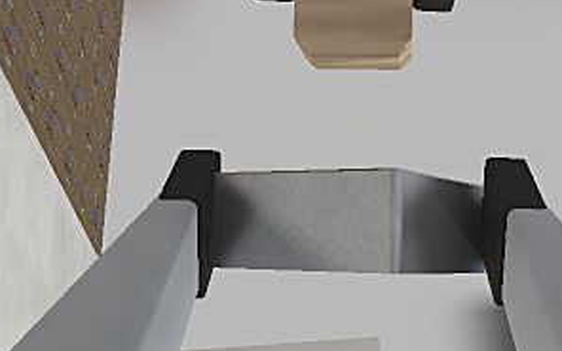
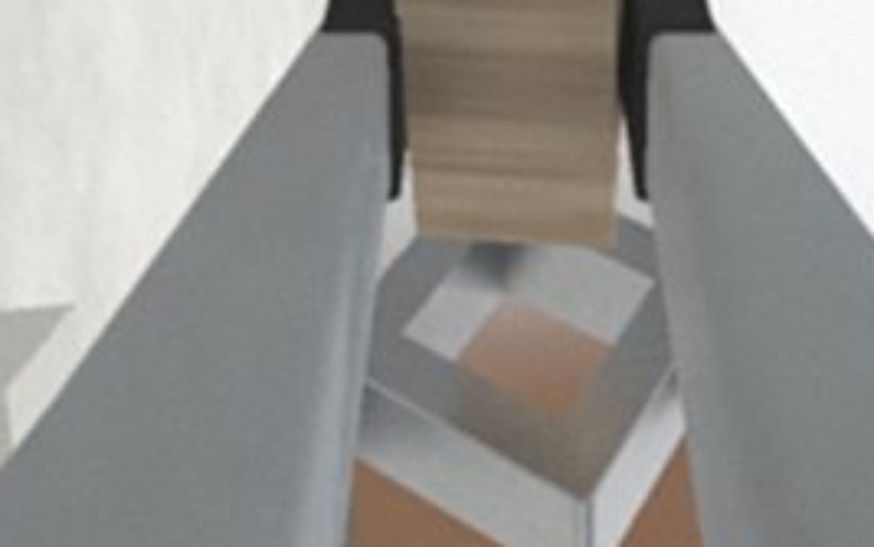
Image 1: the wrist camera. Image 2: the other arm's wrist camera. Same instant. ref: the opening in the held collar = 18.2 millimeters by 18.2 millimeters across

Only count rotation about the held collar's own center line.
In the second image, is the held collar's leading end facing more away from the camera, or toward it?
Toward
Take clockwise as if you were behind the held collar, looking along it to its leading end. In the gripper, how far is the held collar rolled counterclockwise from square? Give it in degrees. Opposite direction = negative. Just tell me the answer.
30
